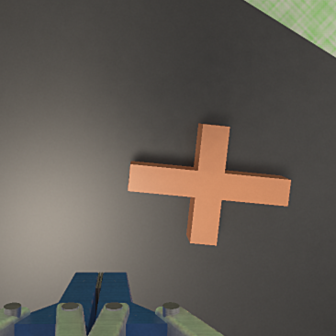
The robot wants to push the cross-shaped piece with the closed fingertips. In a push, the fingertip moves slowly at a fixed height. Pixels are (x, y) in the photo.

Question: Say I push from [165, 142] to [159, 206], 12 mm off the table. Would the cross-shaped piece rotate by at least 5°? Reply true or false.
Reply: true
